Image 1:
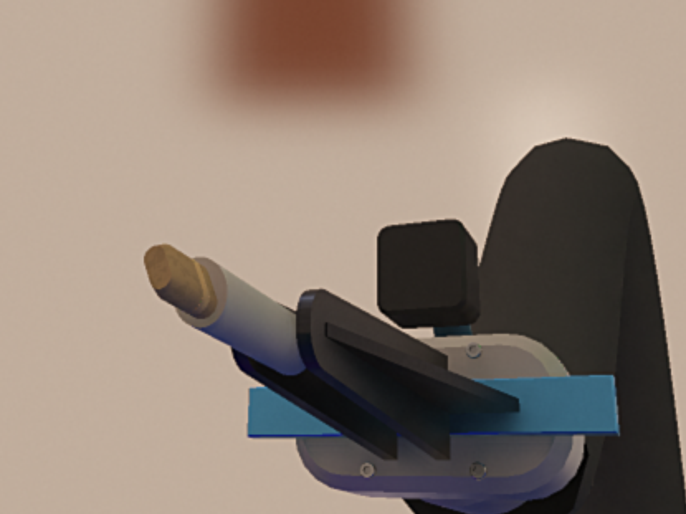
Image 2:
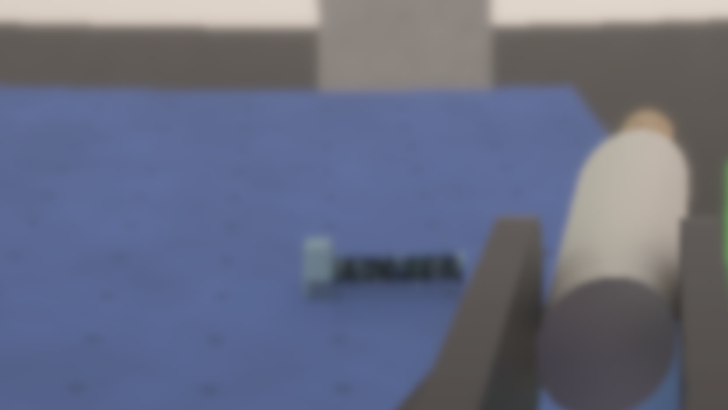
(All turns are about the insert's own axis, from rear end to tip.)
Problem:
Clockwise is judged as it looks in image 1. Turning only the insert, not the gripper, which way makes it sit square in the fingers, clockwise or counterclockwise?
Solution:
Clockwise
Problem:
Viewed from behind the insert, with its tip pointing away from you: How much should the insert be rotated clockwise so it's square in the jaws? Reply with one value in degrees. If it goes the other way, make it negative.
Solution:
-24
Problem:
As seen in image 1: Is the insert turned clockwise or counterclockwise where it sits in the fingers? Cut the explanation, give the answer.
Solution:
Counterclockwise
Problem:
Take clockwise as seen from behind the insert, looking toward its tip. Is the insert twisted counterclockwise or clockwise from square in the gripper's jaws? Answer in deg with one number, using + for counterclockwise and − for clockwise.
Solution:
-24
